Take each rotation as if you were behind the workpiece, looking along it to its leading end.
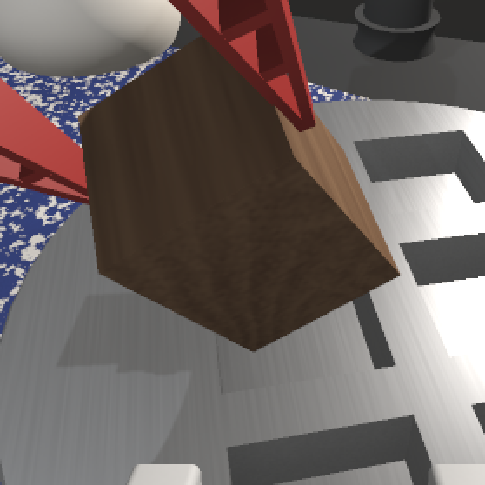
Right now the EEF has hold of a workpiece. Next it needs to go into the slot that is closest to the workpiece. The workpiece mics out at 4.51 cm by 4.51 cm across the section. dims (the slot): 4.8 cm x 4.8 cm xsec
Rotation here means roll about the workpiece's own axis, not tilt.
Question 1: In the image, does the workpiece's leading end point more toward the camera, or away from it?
away
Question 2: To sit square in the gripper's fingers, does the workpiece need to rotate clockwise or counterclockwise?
clockwise
